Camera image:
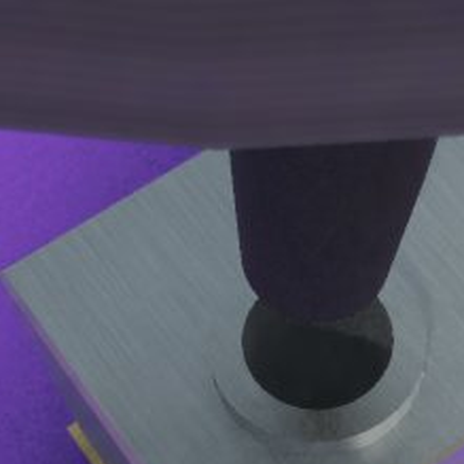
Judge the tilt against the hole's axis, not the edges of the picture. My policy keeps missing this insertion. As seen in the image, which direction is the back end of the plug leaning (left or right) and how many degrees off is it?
Right, 4 degrees

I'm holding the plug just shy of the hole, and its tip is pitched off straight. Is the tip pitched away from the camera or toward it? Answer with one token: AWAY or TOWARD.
AWAY
